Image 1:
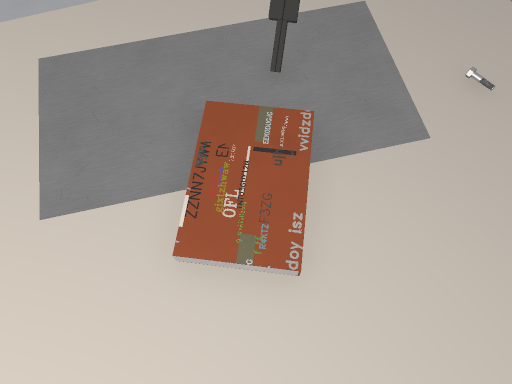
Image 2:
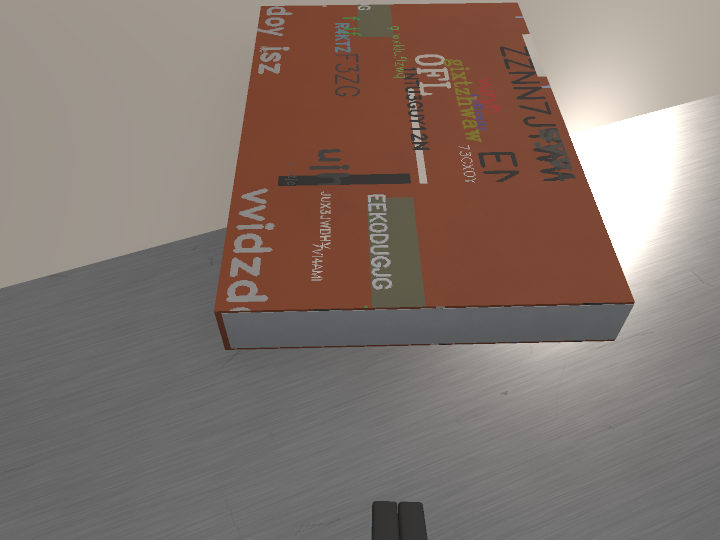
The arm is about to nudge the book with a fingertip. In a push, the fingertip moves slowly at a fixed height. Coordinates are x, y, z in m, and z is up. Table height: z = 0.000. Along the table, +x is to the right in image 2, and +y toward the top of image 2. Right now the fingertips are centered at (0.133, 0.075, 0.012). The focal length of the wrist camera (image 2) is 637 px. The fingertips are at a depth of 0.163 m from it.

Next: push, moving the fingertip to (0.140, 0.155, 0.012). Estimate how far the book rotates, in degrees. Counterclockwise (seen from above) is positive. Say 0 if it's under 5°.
0

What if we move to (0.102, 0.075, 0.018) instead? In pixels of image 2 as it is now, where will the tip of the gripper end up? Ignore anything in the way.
(273, 510)

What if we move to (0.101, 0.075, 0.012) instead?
(274, 518)
